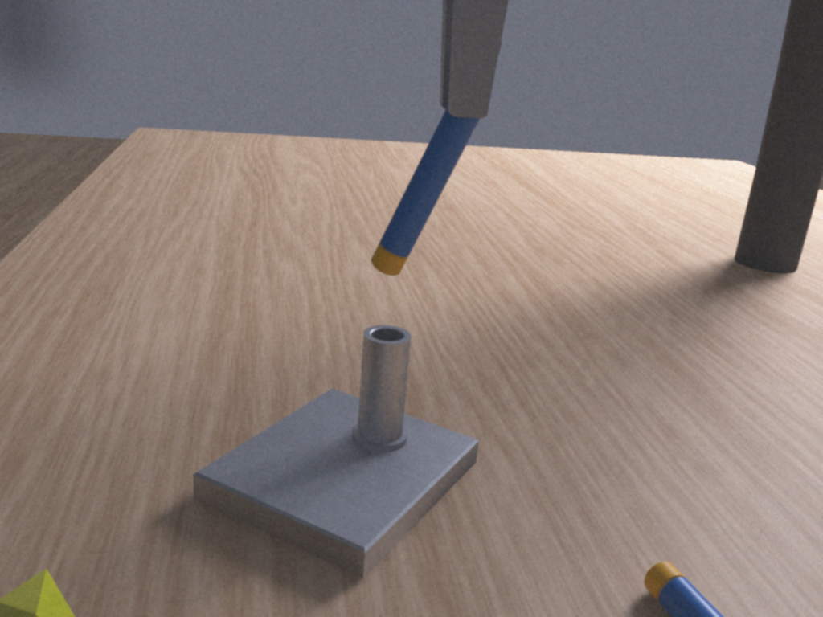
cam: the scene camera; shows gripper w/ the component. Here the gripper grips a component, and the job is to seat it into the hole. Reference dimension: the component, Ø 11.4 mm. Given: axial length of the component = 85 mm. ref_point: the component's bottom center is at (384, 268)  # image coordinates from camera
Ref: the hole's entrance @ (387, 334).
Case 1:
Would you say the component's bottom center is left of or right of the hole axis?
Left
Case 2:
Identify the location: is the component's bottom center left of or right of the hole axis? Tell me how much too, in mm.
2.9 mm left
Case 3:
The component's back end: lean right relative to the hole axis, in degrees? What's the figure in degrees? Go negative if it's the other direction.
21
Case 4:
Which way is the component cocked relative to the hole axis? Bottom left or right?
Left
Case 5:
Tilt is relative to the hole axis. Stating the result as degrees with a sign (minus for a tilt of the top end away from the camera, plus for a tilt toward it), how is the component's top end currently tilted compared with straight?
+5°
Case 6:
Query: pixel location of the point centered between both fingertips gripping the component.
(462, 113)
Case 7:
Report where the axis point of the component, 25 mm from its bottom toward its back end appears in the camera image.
(415, 207)
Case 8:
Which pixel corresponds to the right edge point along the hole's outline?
(403, 335)
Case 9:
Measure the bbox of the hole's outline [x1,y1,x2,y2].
[371, 327, 403, 340]
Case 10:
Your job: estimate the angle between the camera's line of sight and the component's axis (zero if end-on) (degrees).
68
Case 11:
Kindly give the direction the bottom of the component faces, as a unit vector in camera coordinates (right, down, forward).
[-0.44, 0.80, 0.41]
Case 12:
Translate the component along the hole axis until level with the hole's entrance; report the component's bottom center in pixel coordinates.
(379, 334)
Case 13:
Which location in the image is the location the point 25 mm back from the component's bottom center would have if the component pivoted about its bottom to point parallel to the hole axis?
(389, 199)
